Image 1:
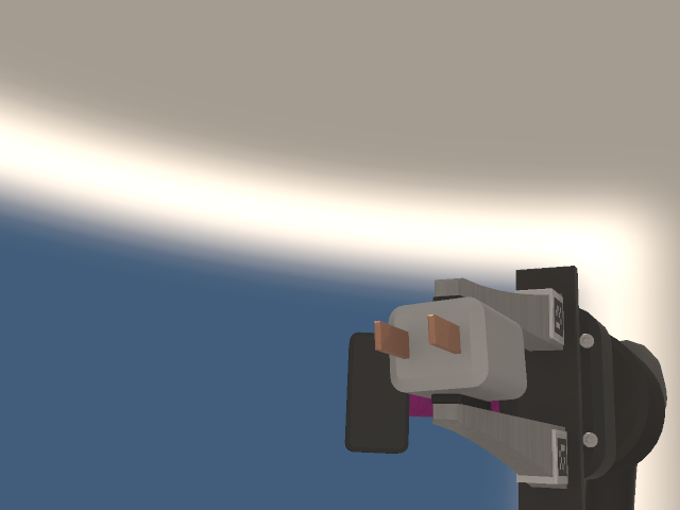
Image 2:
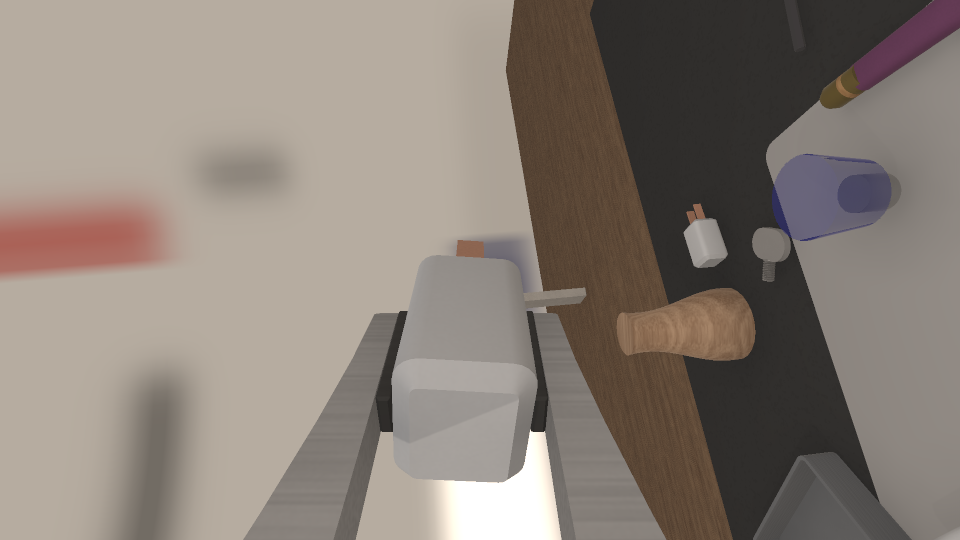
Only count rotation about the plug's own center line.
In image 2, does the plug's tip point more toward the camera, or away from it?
Away
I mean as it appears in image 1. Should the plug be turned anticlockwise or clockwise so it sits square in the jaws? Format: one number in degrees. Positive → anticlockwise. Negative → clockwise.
-4.0
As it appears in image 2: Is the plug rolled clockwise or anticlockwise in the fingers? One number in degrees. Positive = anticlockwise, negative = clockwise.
-4.0
